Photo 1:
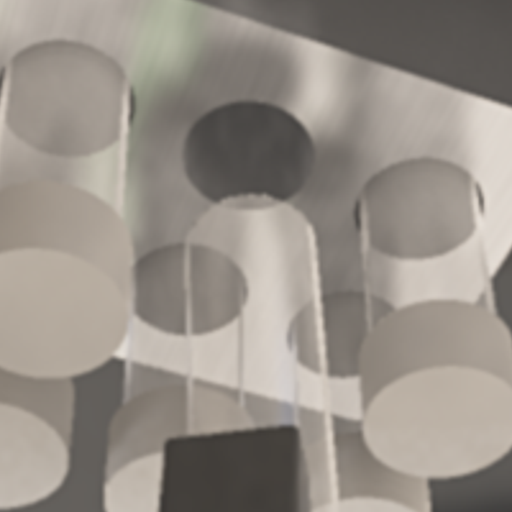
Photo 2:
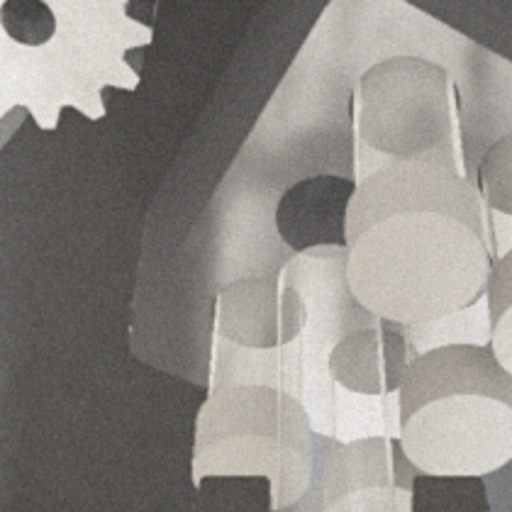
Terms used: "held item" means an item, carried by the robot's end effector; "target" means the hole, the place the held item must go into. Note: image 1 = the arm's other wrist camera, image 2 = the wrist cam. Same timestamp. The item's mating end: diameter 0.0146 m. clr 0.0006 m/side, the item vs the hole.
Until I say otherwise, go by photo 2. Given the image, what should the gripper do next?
It's lined up and straight, so push it straight in.
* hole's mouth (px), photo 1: (248, 157)
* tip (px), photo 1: (250, 240)
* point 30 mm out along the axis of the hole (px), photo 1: (249, 331)
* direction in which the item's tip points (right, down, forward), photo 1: [-0.04, -0.79, 0.61]
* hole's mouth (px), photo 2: (326, 218)
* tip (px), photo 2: (327, 281)
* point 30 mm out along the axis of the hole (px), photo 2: (326, 351)
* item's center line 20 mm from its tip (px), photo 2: (331, 372)
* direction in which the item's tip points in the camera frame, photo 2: [-0.03, -0.75, 0.66]
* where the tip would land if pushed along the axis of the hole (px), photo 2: (327, 218)
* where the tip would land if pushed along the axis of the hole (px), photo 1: (249, 158)
